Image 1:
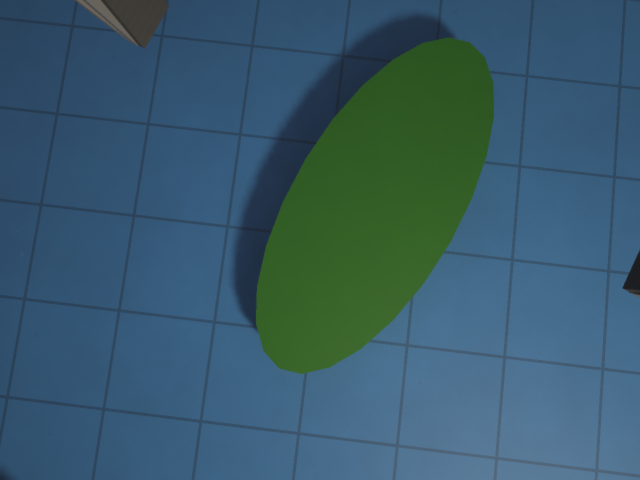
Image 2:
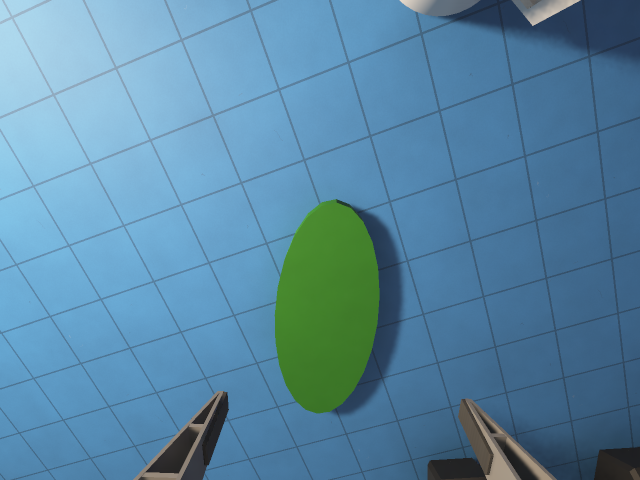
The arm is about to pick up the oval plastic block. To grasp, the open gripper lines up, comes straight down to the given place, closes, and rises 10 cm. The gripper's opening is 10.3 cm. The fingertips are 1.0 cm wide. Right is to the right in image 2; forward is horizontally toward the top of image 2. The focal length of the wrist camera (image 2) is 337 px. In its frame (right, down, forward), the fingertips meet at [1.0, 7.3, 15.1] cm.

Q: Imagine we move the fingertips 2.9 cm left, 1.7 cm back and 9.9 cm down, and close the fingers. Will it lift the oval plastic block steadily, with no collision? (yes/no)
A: no

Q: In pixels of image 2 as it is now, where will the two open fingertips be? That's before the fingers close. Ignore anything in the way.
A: [228, 319] and [367, 323]
